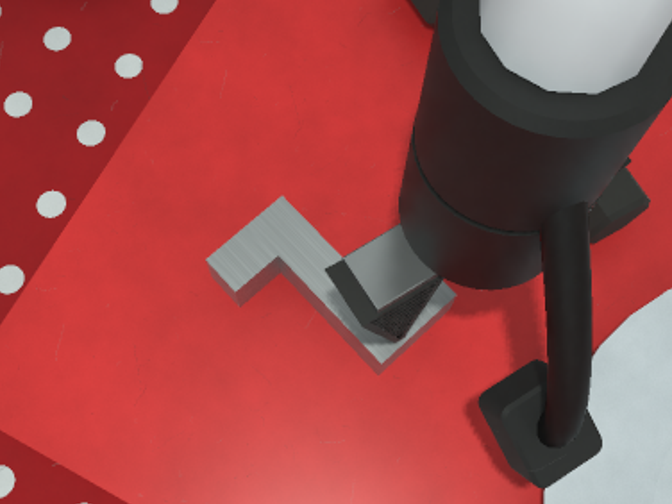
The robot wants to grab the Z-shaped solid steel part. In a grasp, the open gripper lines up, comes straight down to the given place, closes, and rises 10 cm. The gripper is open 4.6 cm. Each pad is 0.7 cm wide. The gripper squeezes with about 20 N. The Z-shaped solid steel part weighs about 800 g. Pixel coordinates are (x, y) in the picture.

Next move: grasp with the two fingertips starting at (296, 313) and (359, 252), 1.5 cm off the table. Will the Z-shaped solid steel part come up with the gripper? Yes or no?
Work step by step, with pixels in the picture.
Way in: clear.
The fingers overlap it by 1.3 cm from their tips.
Width at the pads: 2.2 cm
Once gripped, the pads press on it head-on.
Weight: about 800 g
Center of mass: (330, 285), 0.2 cm horizontally from the middle of where it's gripped
The pads can hold that.
Answer: Yes
